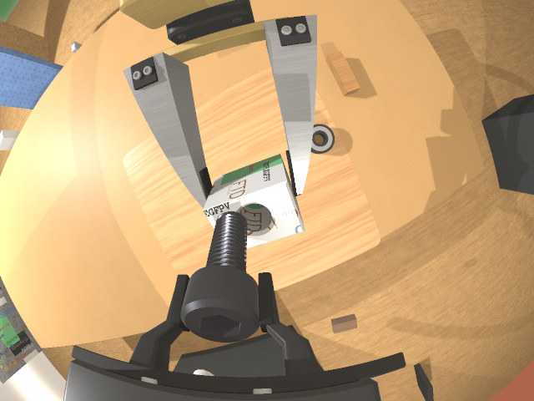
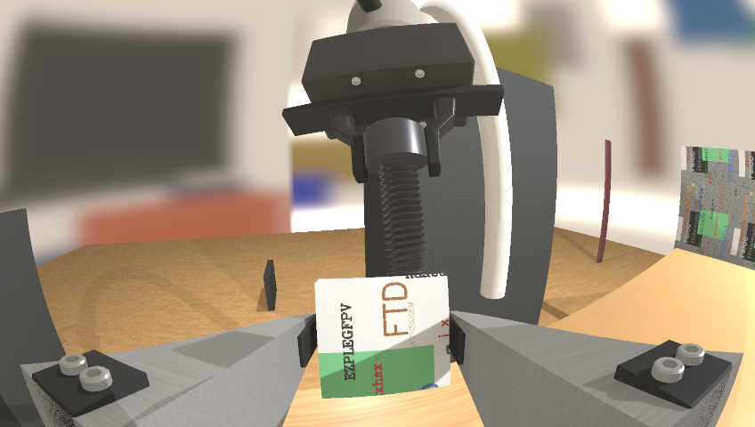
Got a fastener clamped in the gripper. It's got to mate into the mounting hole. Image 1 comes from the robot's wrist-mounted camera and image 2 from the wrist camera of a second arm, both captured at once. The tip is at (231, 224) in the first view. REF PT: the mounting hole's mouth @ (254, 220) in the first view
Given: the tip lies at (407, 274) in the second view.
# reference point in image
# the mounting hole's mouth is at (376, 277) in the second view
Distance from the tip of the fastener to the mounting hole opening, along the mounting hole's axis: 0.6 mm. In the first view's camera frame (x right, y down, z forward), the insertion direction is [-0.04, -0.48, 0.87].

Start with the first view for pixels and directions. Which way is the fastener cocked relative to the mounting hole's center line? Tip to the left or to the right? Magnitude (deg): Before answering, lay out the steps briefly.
Tip at (231, 224)
50 mm back along its center line: (223, 285)
If it were straight, that would be at (221, 288)
The difference has a component of 2.2 px to the right
At about 2.22 px/mm, that's 2.2 / 2.22 = 1.0 mm
Its rear end leans asin(1.0 / 50) = 1° that way, so its tip points to the left
So: 1 deg left
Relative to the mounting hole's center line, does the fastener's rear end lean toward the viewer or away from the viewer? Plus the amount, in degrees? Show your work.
If it were straight, the fastener would be seen about 36° from end-on
It's seen about 34° from end-on
Its rear end leans 36 - 34 = 2° toward the viewer, so its tip points away from the viewer
So: 2 deg toward
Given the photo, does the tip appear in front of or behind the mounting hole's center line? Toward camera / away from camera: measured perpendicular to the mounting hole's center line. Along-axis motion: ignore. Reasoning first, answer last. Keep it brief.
The first view: tip at (231, 224), mounting hole at (254, 220)
The second view: tip at (407, 274), mounting hole at (376, 277)
Let g be the gap along the axis, d the offset away from the first view's camera, and s the offset to the right in the first view
s ≈ -13.8 mm
In the first view it looks 3.1 mm out along the axis: 0.57 g + 0.82 d + 0.07 s = 3.1
In the second view it looks 0.6 mm out along the axis: 1.0 g = 0.6
Solving: g = 0.6 mm, d = 4.5 mm
So: Behind
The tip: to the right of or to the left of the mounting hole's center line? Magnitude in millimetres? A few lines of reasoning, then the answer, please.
Tip at (231, 224), mounting hole at (254, 220)
Gap along the axis ≈ 0.6 mm
Pushed straight in, it lands at (231, 223)
Its miss has a component of 22.3 px to the left
Scale that way ≈ 1.62 px/mm
Offset = 22.3 / 1.62 = 13.8 mm
So: 13.8 mm left
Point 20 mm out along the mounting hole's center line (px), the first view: (254, 241)
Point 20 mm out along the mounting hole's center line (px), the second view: (374, 234)
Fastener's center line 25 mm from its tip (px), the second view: (402, 220)
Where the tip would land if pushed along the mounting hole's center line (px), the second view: (407, 275)
